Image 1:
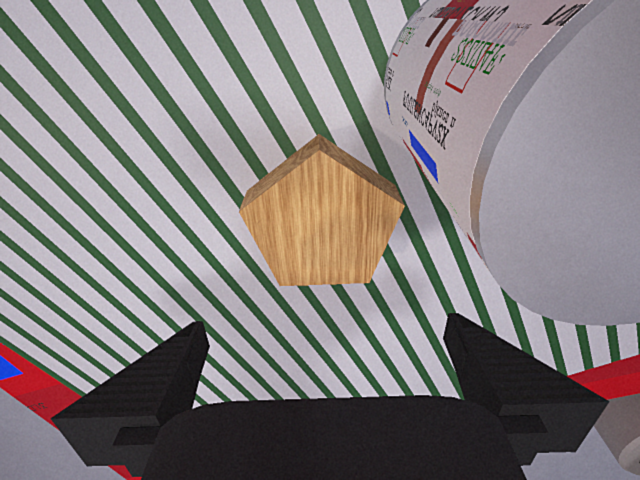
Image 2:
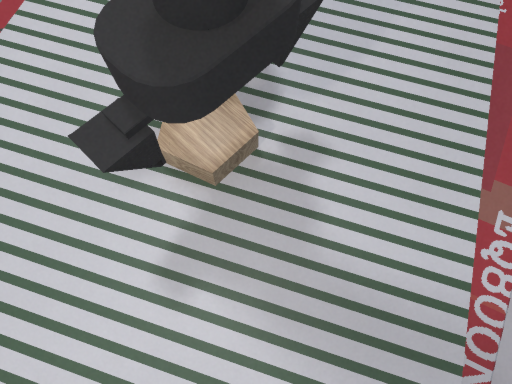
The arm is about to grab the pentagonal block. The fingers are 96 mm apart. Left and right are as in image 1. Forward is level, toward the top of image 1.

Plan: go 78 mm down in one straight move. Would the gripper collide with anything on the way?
Yes
